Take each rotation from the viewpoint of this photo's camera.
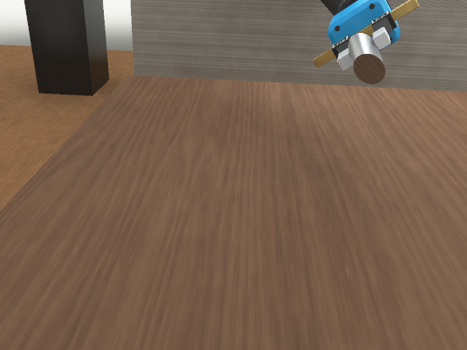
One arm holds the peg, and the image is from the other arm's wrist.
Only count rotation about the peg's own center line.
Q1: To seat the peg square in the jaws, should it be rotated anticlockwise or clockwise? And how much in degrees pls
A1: clockwise, 8.2°
